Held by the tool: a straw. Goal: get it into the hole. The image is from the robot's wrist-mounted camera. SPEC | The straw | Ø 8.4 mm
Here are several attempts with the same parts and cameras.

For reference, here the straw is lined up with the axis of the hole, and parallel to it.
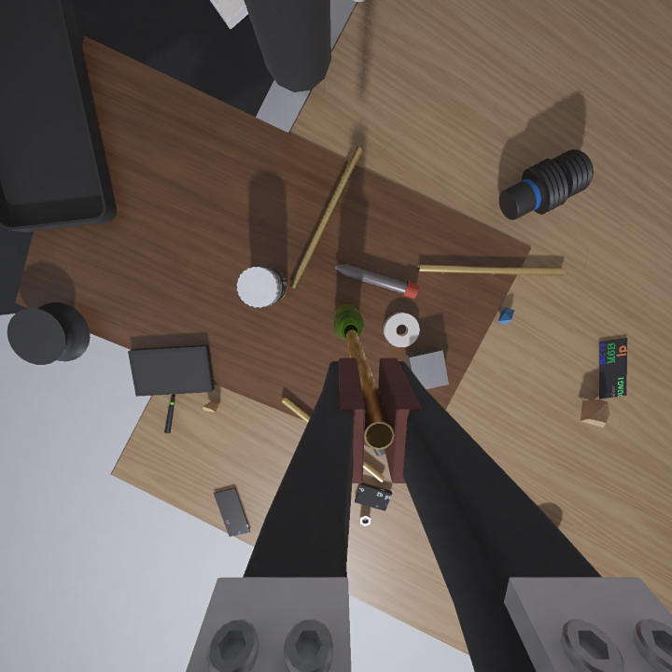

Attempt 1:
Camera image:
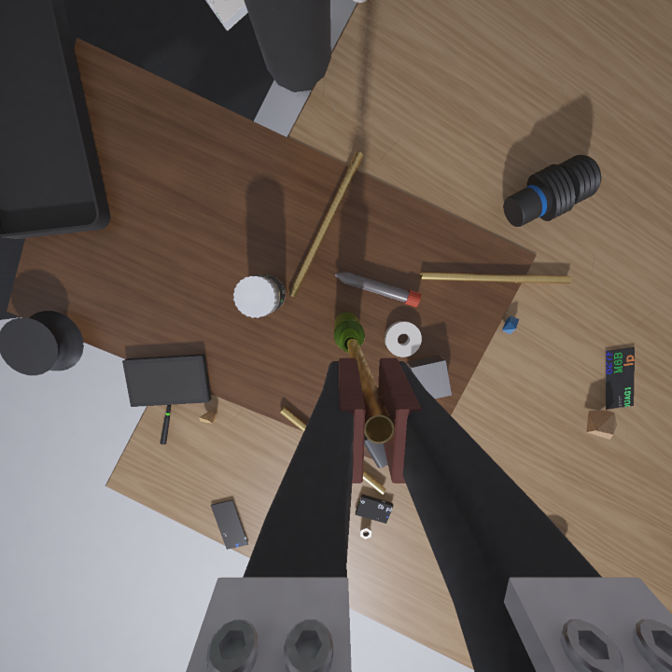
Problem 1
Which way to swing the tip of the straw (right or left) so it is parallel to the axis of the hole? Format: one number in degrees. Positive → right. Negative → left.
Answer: 0

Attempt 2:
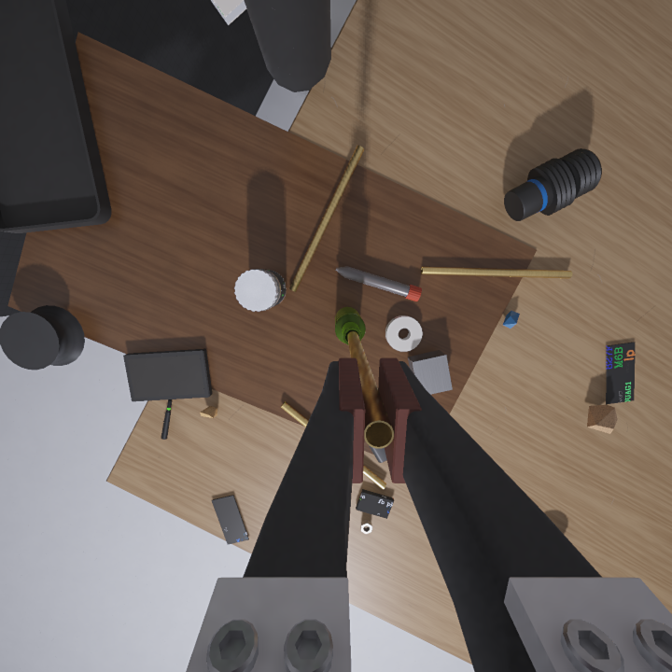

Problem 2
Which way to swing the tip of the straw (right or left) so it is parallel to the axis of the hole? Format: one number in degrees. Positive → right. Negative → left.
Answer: 0

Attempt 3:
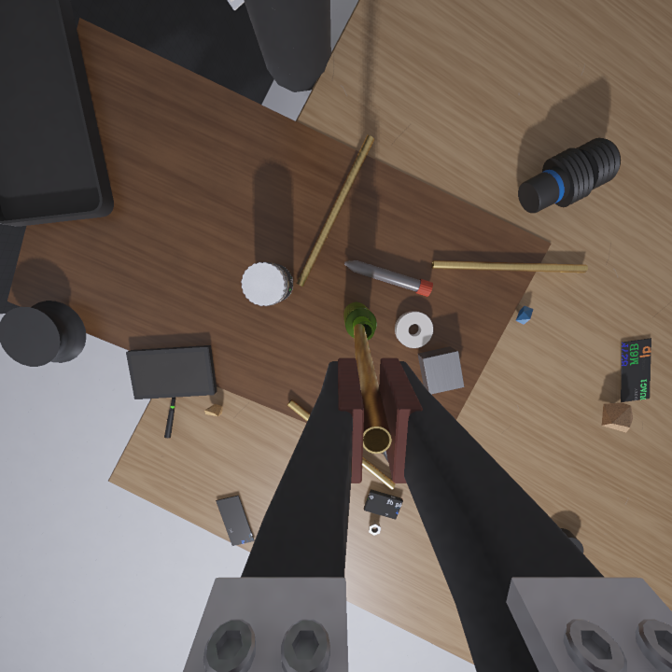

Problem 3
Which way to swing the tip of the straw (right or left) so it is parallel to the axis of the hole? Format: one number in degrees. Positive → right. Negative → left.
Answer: -2

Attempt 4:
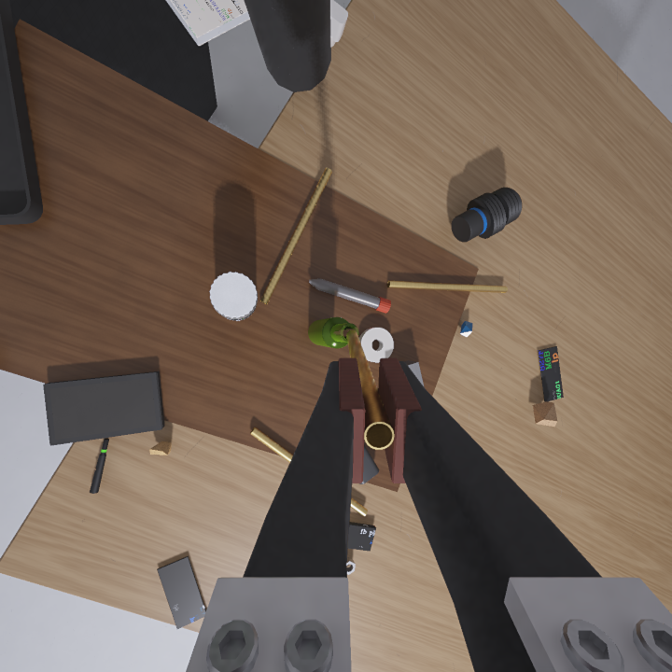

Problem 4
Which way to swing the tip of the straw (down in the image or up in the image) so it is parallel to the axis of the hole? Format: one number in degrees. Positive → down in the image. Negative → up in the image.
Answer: 10
